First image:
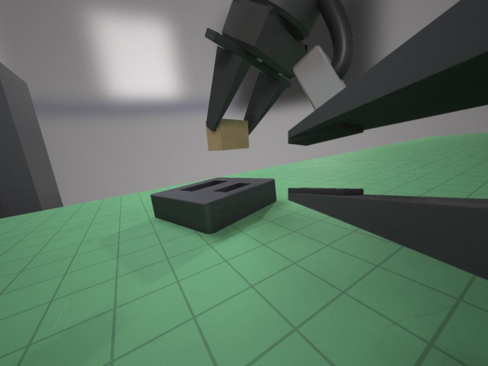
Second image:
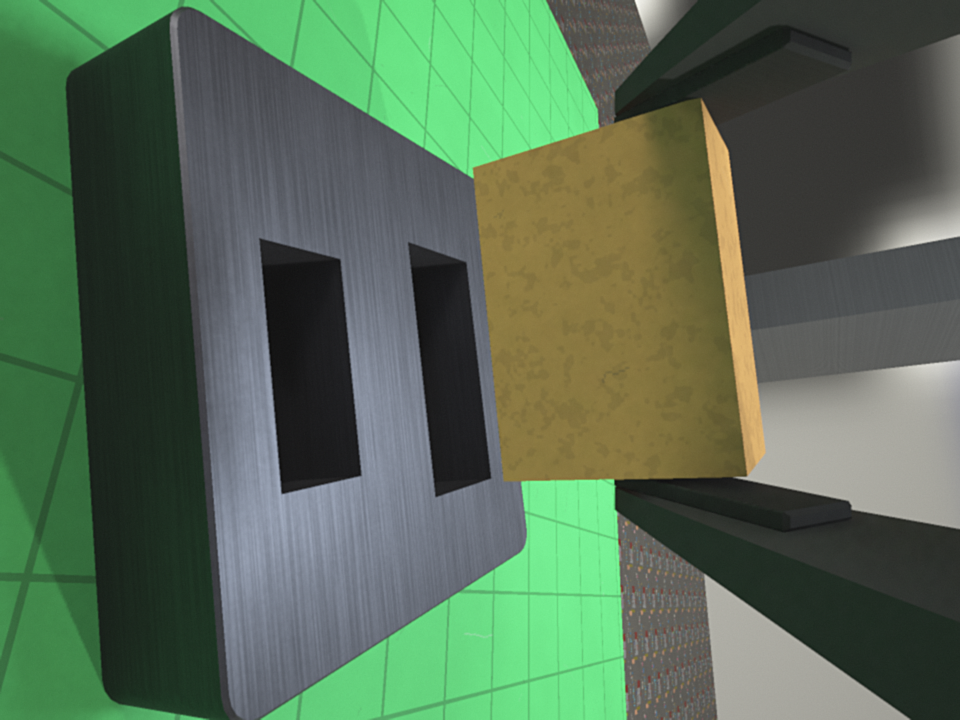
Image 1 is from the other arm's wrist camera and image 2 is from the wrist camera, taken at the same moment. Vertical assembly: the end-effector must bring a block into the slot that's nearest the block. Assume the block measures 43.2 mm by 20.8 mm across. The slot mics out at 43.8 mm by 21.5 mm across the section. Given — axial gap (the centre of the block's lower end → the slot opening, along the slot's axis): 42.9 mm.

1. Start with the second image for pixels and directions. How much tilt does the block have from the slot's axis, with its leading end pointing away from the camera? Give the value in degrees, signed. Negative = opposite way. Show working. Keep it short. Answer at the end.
If it were straight, the block would be seen about 68° from end-on
It's seen about 65° from end-on
Its tail end leans 68 - 65 = 3° nearer to the camera, so its leading end points further from the camera
Final answer: +3

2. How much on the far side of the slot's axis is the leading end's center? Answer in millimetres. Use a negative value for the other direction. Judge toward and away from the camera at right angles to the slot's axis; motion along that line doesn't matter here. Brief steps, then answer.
The second image: leading end at [521, 326], slot at [313, 365]
The first image: leading end at [229, 149], slot at [233, 187]
Let g be the gap along the axis, d the offset away from the second image's camera, and s the offset downward in the second image
s ≈ -0.3 mm
In the second image it looks 30.7 mm out along the axis: 0.75 g + 0.66 d = 30.7
In the first image it looks 1.6 mm across the axis (right is positive): -0.79 d + 0.61 s = 1.6
Solving: g = 42.9 mm, d = -2.3 mm
Final answer: -2.3

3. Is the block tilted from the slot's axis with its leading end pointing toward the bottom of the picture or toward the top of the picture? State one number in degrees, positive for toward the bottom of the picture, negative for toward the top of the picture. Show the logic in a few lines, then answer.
Leading end at [521, 326]
30 mm back along its center line: [732, 292]
If it were straight, that would be at [733, 288]
The difference has a component of 4.5 px toward the bottom of the picture
At about 7.82 px/mm, that's 4.5 / 7.82 = 0.6 mm
Its tail end leans asin(0.6 / 30) = 1° that way, so its leading end points toward the top of the picture
Final answer: -1

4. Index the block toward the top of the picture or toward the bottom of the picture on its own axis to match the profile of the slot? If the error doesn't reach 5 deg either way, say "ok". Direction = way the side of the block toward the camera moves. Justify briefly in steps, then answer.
Across its leading end, its midline runs from [506, 186] to [535, 470]
Matched to the slot, that would run from [507, 186] to [535, 470]
So it's rolled about 1° toward the bottom of the picture
Final answer: ok
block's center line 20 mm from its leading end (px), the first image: [228, 130]
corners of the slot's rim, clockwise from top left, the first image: [212, 191], [238, 182], [252, 183], [225, 192]
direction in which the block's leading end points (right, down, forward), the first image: [0.06, 0.98, 0.20]
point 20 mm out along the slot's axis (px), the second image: [403, 349]
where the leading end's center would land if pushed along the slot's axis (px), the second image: [305, 365]
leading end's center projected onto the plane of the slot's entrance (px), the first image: [234, 187]

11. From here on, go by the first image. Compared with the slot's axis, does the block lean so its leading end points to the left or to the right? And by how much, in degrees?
left, 3 deg

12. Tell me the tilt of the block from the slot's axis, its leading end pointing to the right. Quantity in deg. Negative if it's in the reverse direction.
-3
